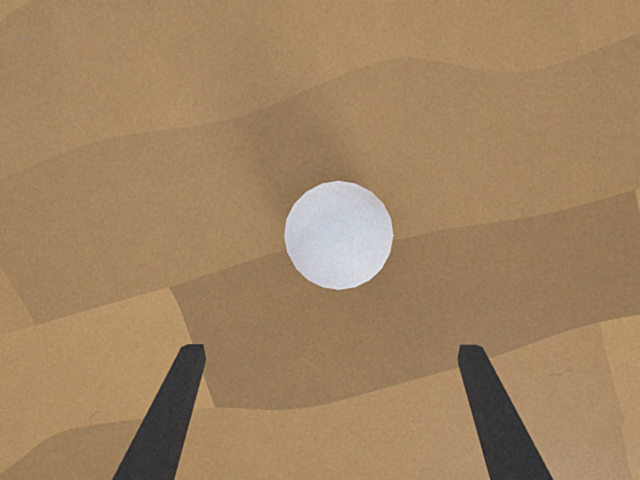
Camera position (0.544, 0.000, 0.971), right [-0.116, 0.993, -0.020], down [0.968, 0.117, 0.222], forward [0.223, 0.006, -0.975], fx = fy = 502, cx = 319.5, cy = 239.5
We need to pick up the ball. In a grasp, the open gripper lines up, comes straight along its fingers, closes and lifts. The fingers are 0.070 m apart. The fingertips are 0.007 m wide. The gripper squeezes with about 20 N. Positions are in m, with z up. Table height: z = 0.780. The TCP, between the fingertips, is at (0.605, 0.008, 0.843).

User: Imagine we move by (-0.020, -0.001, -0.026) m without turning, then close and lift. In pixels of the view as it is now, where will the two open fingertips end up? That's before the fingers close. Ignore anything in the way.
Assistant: (226, 256) and (448, 256)

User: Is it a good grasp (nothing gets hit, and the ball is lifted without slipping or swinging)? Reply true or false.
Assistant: false

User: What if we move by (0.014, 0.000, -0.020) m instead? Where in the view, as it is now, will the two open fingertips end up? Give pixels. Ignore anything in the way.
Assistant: (217, 362) and (435, 362)

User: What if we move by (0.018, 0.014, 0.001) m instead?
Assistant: (249, 416) and (498, 417)

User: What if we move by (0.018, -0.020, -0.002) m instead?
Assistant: (132, 397) and (374, 398)

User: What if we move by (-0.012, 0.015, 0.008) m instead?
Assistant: (259, 328) and (535, 328)

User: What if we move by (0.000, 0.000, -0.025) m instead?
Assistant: (223, 317) and (439, 317)

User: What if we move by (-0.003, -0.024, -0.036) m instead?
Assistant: (161, 289) and (364, 289)

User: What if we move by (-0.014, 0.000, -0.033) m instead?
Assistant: (231, 270) and (441, 269)

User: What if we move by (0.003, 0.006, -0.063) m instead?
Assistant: (258, 291) and (433, 291)
